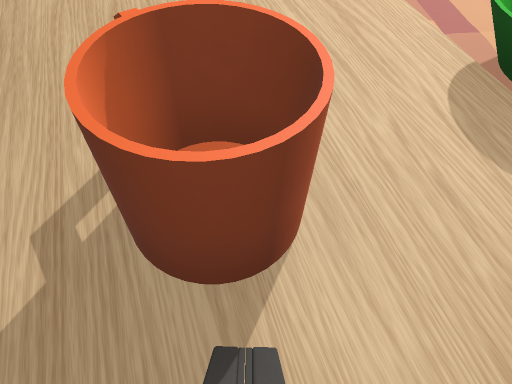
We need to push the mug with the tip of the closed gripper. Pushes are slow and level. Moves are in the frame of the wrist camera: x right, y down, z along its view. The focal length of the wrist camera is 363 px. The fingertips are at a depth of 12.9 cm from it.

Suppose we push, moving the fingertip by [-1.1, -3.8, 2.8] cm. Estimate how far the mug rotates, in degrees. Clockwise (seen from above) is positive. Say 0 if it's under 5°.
0

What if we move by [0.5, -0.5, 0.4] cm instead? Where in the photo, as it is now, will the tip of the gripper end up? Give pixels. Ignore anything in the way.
[259, 341]

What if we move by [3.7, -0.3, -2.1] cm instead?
[368, 381]
